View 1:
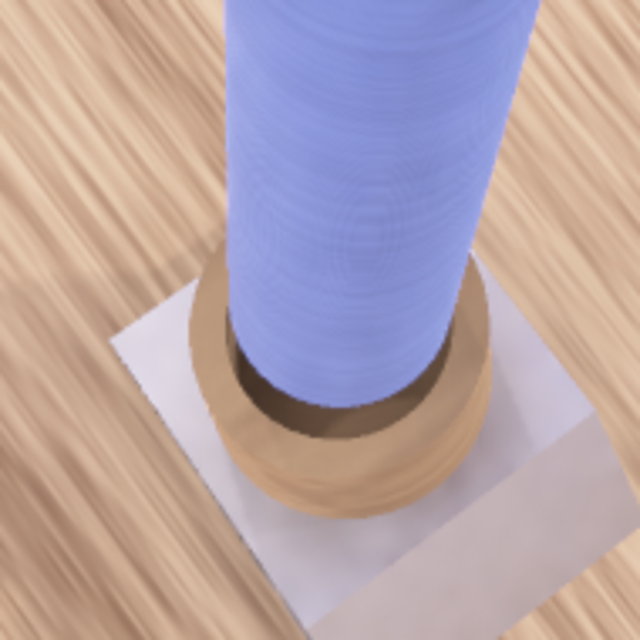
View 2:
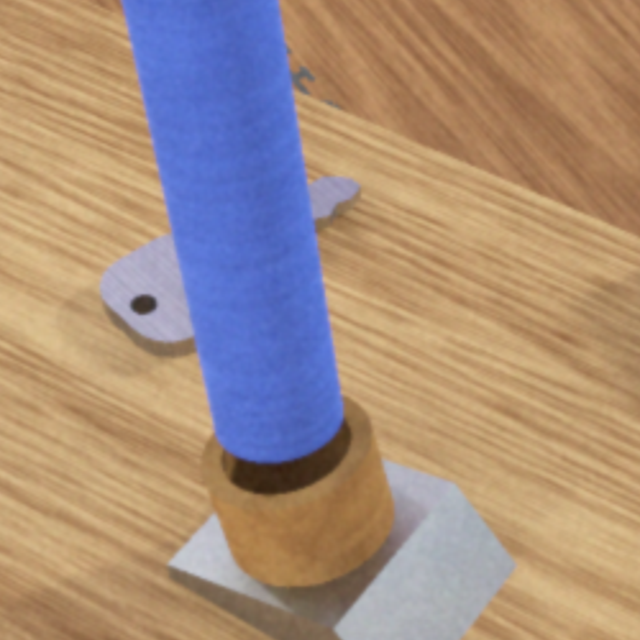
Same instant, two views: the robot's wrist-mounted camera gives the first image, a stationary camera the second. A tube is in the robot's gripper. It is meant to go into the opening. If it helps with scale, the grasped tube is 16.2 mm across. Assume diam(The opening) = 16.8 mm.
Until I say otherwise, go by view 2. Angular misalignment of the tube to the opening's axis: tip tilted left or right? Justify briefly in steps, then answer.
Tip at [278, 418]
50 mm back along its center line: [214, 73]
If it were straight, that would be at [167, 81]
The difference has a component of 46.8 px right
At about 9.23 px/mm, that's 46.8 / 9.23 = 5.1 mm
Its rear end leans asin(5.1 / 50) = 6° that way, so its tip points left
=> left
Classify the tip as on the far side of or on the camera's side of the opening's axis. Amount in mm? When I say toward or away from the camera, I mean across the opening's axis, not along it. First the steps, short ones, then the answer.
View 2: tip at [278, 418], opening at [286, 447]
View 1: tip at [341, 294], opening at [339, 325]
Let g be the gap along the axis, d the offset away from view 2's camera, and s the offset to the right in view 2
s ≈ 0.3 mm
In view 2 it looks 3.8 mm out along the axis: 0.76 g + 0.65 d = 3.8
In view 1 it looks 2.1 mm out along the axis: 0.29 g + 0.91 d - 0.3 s = 2.1
Solving: g = 4.0 mm, d = 1.1 mm
=> far side, 1.1 mm
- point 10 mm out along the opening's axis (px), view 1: [330, 284]
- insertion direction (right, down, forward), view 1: [0.02, 0.48, 0.87]
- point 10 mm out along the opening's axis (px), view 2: [266, 388]
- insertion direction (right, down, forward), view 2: [0.18, 0.76, 0.62]
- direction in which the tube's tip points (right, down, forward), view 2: [0.08, 0.78, 0.63]
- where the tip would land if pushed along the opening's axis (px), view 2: [286, 441]
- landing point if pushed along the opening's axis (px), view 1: [344, 310]
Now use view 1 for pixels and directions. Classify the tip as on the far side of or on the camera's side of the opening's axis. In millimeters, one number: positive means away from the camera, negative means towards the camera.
1.0
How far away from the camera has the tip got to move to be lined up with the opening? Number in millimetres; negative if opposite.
-1.0
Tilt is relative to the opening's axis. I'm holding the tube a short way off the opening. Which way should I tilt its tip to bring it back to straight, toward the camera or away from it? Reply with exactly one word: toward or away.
toward
